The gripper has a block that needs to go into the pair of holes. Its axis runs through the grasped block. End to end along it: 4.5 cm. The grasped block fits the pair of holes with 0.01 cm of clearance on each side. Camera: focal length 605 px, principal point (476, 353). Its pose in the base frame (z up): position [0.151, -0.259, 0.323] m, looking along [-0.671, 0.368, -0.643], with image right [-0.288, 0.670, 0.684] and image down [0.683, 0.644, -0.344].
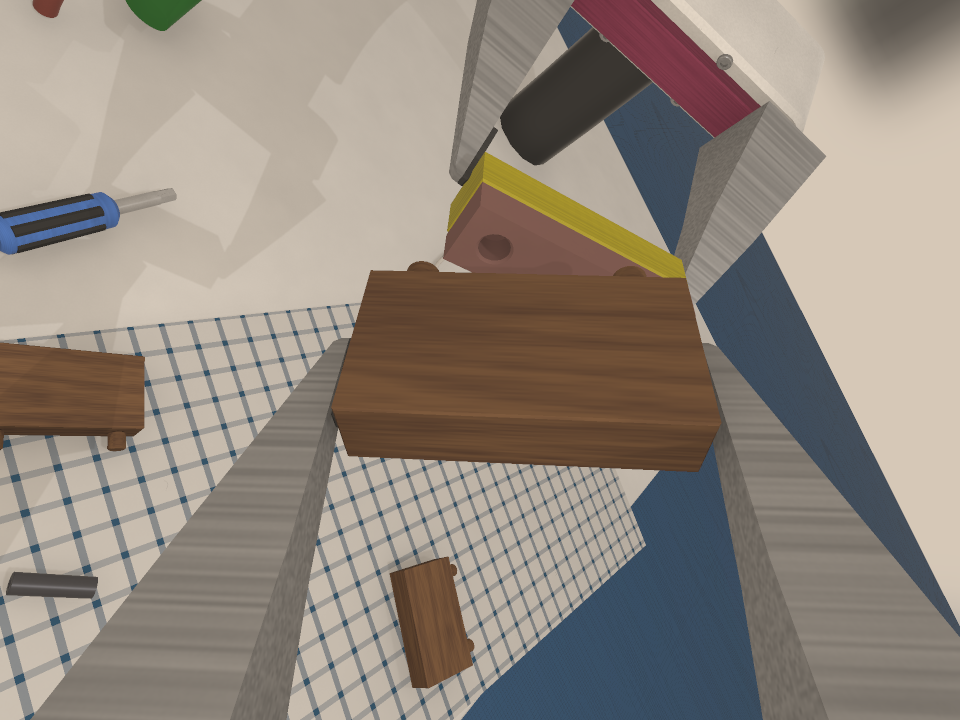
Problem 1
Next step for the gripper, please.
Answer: Twist the block 31° clockwise, as seen from its tail end. Move the block 11.4 mm right and 13.4 mm to the far side. Then push it straight in.
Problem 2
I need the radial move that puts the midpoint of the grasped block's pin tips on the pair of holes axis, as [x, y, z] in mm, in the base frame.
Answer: [-3.7, 17.2, 0.4]
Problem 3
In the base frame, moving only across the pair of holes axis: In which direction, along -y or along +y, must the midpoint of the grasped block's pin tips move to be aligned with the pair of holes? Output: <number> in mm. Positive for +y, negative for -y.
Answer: 17.2
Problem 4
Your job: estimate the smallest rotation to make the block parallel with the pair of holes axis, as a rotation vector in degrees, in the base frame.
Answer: [0, 0, 1]
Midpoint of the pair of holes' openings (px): (573, 288)
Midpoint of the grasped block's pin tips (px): (525, 274)
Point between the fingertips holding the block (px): (522, 346)
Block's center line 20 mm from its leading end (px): (523, 338)
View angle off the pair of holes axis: 43°
